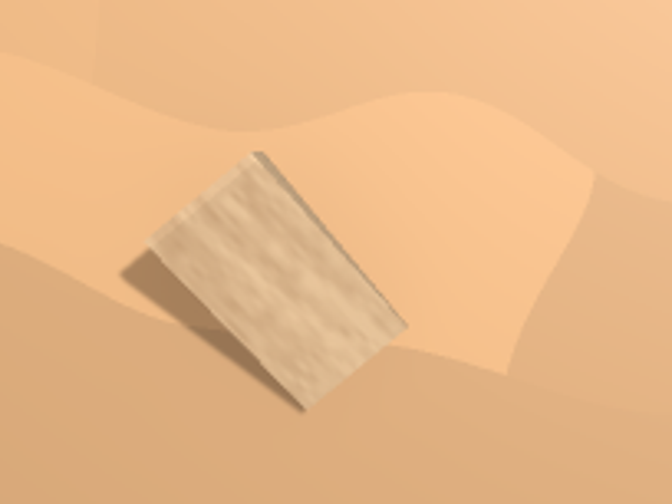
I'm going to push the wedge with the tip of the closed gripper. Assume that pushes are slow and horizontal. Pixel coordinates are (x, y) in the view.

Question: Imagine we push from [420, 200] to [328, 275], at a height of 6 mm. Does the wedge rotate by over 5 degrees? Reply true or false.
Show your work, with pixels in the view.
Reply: In the view, it goes mostly left.
The center of mass is at [264, 261].
The push's line passes below the center of mass.
Pushing left, below the center of mass, turns it clockwise.
Answer: true
